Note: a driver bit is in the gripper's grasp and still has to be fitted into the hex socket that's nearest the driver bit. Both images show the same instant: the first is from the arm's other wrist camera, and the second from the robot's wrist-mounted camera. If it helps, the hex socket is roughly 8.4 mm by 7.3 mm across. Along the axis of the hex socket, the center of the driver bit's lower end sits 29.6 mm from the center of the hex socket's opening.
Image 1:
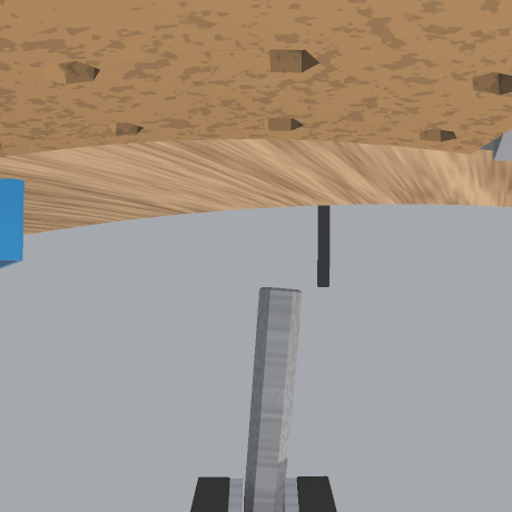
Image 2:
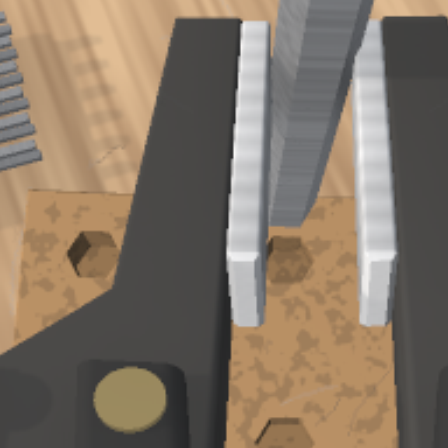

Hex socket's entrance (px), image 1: [280, 124]
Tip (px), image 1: [280, 288]
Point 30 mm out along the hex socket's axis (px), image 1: [279, 290]
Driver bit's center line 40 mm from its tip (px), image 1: [263, 504]
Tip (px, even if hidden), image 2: [284, 202]
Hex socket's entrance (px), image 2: [286, 259]
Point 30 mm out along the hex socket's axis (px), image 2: [287, 200]
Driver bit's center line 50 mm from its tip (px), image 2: [322, 21]
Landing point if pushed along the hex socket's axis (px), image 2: [284, 261]
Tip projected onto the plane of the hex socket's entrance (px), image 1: [282, 124]
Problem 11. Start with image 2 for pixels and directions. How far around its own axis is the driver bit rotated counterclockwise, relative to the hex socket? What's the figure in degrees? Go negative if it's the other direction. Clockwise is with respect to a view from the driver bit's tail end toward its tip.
0
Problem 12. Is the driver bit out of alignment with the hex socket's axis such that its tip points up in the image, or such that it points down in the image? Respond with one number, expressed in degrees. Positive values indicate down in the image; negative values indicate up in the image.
0
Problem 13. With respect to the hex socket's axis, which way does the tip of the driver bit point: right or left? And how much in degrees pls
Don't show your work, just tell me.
Left, 3°
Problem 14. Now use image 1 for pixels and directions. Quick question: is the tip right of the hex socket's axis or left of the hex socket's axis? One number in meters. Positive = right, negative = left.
0.000
